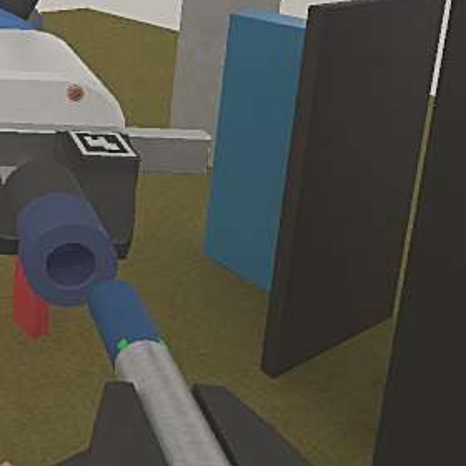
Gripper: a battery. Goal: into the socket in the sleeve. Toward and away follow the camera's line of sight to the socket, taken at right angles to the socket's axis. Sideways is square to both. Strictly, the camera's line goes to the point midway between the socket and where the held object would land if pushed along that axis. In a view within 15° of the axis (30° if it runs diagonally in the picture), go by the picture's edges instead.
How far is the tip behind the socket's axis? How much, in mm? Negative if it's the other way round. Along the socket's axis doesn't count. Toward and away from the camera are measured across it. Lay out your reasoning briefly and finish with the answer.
Tip at (112, 300), socket at (71, 266)
Gap along the axis ≈ 10.1 mm
Pushed straight in, it lands at (97, 269)
Its miss has a component of 11.9 px away from the viewer
Scale that way ≈ 3.94 px/mm
Offset = 11.9 / 3.94 = 3.0 mm
=> 3.0

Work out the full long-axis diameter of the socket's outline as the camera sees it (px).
49 px

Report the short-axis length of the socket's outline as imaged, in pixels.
42 px

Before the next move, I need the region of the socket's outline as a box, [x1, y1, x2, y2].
[46, 244, 95, 287]

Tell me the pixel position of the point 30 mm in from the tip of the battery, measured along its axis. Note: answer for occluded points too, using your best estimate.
(173, 428)

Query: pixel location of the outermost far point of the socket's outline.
(80, 285)

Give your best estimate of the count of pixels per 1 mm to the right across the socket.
4.5

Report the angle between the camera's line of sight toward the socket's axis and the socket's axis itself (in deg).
38°

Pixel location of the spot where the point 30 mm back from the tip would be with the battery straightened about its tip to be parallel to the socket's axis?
(175, 427)
